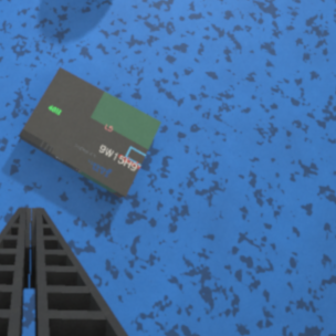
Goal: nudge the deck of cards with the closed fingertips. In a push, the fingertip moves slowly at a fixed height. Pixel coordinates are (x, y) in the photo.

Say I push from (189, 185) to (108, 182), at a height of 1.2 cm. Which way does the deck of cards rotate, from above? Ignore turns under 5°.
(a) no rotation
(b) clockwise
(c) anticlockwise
b
